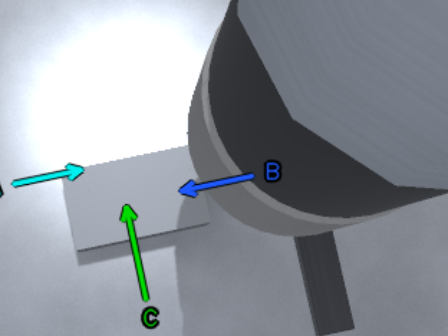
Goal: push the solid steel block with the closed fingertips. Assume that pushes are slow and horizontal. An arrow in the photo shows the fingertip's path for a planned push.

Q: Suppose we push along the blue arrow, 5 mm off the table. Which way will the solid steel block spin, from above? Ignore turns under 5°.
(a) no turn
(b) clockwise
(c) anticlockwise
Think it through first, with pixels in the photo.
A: The push goes from (251, 176) to (182, 190).
In the photo, it goes mostly left.
The center of mass is at (135, 199).
The push's line passes through the center of mass.
Pushing left, through the center of mass, slides it with almost no turn.
Answer: a
